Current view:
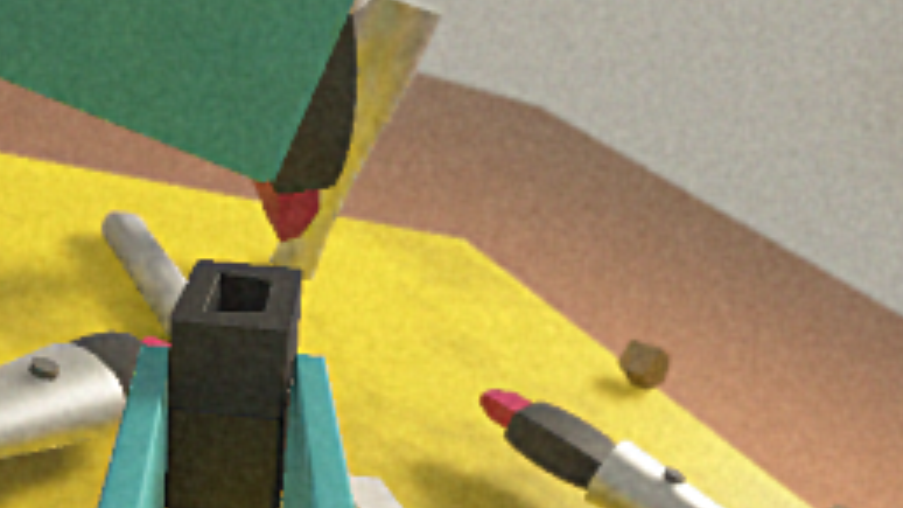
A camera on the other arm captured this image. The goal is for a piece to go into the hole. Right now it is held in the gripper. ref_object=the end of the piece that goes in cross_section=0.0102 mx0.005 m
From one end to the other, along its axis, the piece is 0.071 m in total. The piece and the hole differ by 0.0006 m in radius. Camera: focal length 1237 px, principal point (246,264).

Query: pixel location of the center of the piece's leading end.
(283,227)
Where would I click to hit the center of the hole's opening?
(240,292)
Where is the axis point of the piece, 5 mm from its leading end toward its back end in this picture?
(285,188)
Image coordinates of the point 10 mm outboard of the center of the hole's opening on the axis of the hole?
(244,207)
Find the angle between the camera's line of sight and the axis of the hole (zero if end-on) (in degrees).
68
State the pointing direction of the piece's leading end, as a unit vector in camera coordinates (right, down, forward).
[-0.02, 0.79, 0.61]
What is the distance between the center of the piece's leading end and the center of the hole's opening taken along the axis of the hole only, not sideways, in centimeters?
0.83
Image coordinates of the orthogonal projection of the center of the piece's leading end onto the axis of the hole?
(243,222)
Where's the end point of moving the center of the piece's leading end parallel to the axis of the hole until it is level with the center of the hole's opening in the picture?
(279,297)
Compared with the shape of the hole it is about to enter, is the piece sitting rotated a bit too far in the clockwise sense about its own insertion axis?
No
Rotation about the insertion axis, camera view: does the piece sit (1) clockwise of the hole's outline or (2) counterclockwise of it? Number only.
2
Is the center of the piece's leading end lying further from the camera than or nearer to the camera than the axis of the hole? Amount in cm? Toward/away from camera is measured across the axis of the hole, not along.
0.07 cm nearer
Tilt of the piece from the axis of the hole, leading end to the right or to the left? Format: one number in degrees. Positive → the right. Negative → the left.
1
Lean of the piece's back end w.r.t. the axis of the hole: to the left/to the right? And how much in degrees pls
1° left
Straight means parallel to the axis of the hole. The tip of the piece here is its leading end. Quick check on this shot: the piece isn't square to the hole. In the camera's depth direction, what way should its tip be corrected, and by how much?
Toward the camera, 16°
